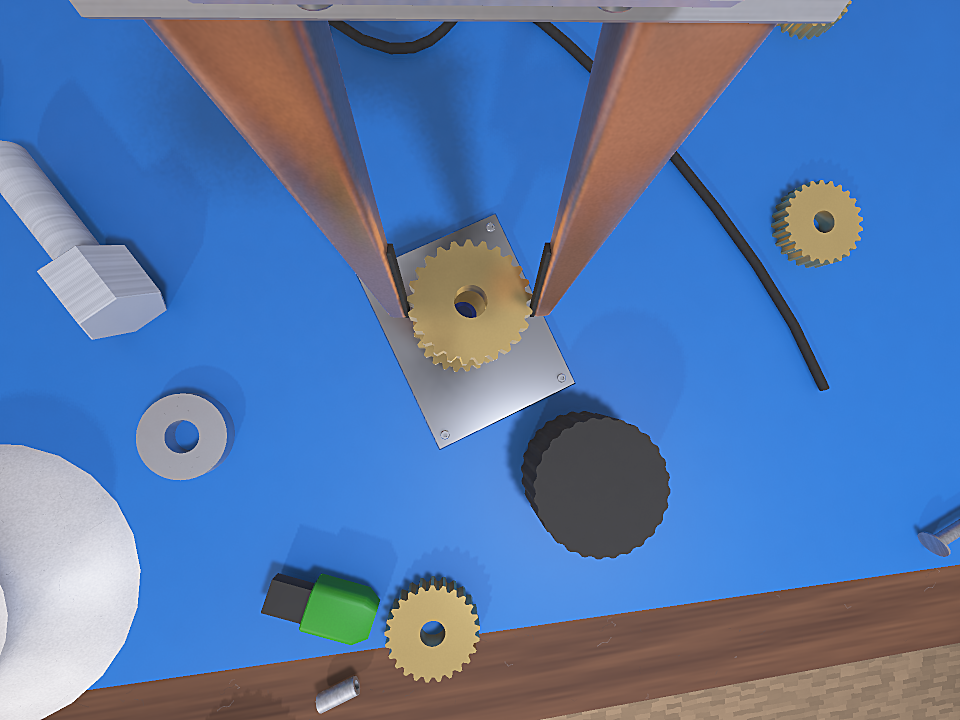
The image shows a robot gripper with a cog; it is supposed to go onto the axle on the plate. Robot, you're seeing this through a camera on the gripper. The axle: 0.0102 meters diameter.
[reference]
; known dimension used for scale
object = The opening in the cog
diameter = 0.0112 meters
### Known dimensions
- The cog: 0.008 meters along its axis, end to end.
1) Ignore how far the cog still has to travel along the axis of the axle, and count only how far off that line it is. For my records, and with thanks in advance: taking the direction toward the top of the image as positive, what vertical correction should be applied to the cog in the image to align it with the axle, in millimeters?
-2.0 mm

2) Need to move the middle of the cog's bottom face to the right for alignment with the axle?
no

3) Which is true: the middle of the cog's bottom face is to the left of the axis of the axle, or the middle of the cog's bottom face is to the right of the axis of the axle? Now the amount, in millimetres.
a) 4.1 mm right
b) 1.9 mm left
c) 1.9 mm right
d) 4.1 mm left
c

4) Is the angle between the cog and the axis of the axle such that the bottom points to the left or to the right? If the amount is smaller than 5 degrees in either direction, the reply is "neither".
neither

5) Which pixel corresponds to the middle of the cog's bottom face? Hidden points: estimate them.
(469, 306)

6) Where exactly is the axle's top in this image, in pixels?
(463, 314)

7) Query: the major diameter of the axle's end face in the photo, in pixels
18

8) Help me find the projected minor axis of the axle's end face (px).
17

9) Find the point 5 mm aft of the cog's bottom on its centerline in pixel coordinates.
(470, 303)

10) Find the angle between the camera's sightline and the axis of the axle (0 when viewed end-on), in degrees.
9

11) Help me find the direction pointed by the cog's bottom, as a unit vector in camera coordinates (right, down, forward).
[-0.09, 0.07, 0.99]

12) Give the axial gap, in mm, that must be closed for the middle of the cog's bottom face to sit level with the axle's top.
Hard to tell when looking along the axis: roughly 0 to 11 mm. A look from the side would help.

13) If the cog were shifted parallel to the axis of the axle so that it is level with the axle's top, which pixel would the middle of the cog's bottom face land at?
(468, 309)

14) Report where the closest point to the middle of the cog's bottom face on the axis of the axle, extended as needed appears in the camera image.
(463, 312)
